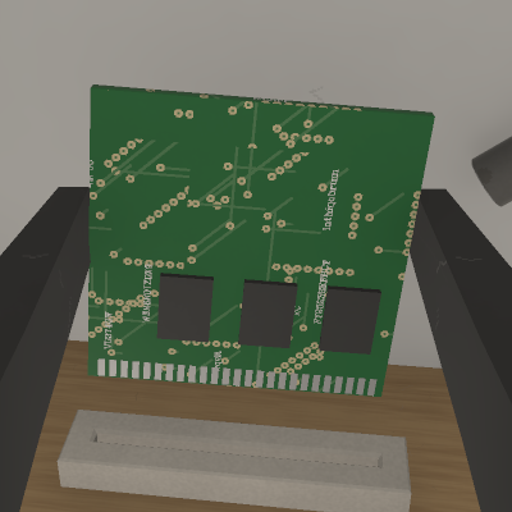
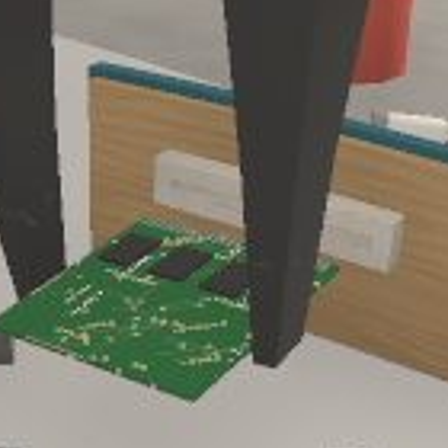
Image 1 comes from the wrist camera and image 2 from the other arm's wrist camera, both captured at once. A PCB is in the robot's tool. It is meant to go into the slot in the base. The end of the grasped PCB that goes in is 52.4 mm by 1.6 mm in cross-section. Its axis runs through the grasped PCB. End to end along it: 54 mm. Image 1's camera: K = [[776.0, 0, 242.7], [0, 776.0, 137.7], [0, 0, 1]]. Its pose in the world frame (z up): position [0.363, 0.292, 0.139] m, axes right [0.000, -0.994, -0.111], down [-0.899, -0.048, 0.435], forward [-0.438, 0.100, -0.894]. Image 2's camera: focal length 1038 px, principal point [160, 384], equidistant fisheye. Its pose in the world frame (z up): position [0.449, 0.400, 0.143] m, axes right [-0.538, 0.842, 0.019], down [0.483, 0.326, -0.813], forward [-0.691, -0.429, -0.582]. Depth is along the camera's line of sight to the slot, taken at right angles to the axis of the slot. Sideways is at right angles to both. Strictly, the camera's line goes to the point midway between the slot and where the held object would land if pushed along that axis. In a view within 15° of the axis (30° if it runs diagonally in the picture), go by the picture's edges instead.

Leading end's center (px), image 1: [235, 384]
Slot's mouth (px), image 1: [234, 447]
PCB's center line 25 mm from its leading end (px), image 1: [247, 264]
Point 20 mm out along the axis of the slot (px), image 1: [233, 363]
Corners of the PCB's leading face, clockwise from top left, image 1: [93, 370], [376, 391], [377, 397], [91, 376]
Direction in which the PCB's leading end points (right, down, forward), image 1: [-0.08, 0.92, 0.38]
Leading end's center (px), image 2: [237, 241]
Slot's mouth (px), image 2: [266, 213]
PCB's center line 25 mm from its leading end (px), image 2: [172, 291]
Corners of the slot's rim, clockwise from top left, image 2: [171, 182], [368, 239], [367, 247], [171, 189]
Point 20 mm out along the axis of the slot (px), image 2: [224, 245]
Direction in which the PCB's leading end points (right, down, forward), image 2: [0.60, -0.51, 0.62]
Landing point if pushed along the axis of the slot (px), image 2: [265, 219]
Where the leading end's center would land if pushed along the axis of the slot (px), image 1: [235, 439]
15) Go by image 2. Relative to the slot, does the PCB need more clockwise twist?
Yes.
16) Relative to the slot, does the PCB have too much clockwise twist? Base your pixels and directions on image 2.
No.
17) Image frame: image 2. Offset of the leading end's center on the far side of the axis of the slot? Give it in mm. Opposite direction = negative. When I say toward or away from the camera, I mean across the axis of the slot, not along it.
1
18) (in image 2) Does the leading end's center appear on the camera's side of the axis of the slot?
No
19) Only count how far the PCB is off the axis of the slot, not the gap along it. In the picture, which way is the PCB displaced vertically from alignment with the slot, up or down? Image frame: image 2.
Down
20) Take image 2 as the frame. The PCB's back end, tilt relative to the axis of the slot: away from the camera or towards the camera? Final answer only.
Away
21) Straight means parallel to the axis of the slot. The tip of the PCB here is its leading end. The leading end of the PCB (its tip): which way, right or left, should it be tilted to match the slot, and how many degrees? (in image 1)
Right, 5°
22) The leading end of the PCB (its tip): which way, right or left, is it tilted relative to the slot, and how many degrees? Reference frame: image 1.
Left, 5°
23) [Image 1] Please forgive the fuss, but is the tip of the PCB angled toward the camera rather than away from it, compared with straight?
Yes
